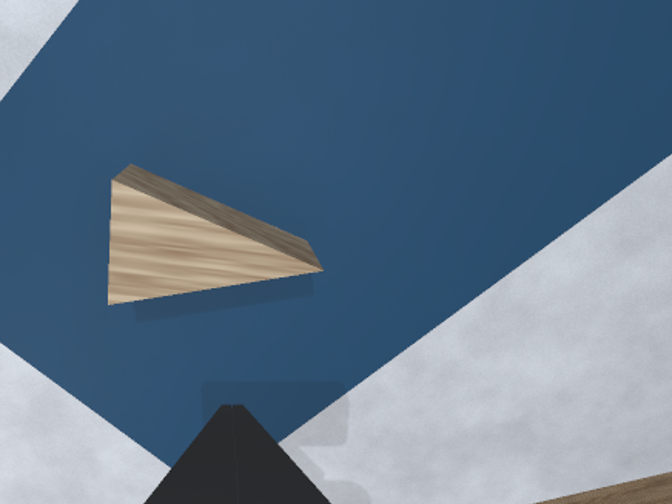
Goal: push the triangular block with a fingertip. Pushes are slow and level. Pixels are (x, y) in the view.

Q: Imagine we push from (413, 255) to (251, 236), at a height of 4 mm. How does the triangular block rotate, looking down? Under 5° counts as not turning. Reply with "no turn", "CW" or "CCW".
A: no turn
